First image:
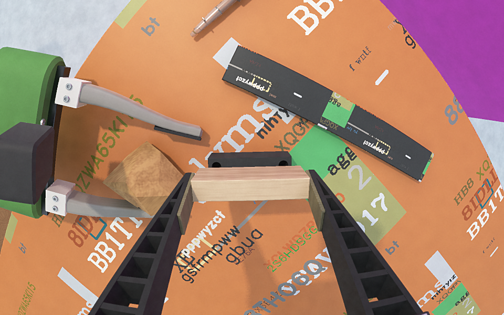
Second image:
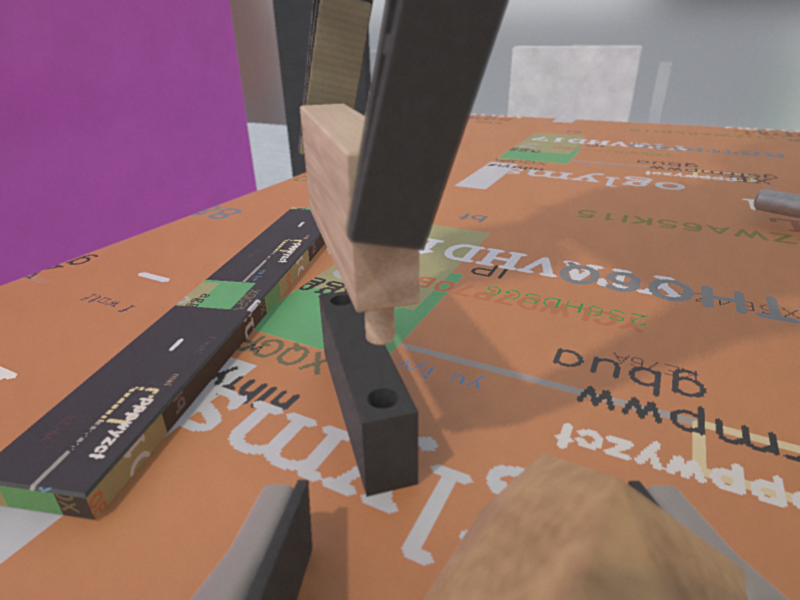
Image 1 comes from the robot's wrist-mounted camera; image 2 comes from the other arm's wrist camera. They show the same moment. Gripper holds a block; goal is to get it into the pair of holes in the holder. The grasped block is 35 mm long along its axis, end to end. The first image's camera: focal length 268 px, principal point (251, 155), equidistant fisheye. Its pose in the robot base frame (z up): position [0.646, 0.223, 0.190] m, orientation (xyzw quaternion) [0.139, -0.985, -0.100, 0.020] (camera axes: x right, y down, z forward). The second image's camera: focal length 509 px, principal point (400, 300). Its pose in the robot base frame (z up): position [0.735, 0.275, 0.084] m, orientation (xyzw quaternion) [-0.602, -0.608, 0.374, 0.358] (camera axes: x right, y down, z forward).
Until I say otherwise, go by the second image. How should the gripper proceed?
It's lined up and straight, so push it straight in.
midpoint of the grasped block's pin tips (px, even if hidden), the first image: (250, 171)
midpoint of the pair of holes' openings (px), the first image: (249, 165)
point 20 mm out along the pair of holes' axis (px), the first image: (250, 174)
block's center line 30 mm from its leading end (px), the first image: (250, 187)
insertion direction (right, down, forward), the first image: [-0.01, -0.20, 0.98]
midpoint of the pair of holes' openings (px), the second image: (359, 341)
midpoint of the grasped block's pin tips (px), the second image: (355, 288)
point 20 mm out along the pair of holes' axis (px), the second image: (354, 263)
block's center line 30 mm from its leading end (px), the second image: (347, 150)
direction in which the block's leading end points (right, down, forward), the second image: [0.02, 0.89, 0.46]
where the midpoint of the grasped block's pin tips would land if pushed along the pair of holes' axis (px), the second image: (359, 341)
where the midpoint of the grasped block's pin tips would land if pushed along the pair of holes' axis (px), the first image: (249, 165)
